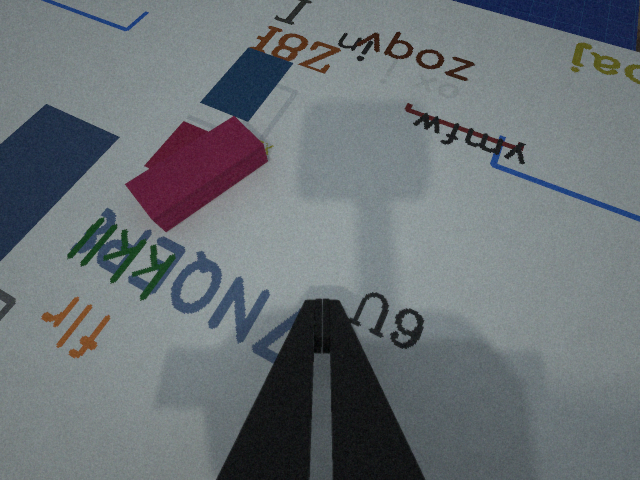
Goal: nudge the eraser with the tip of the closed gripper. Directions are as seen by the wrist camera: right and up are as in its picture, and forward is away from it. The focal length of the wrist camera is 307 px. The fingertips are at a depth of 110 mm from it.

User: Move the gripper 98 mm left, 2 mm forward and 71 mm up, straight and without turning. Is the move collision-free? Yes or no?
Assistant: Yes
